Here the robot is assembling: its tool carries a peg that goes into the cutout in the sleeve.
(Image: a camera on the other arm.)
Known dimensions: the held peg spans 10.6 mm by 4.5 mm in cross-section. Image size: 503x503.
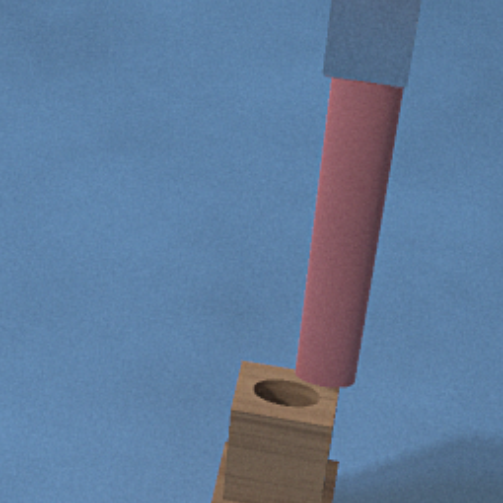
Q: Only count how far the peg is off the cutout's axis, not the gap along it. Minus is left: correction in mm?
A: -6 mm
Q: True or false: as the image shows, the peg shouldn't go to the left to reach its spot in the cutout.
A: False
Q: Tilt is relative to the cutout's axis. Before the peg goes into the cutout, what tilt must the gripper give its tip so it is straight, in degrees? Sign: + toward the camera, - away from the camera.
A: +3.5°
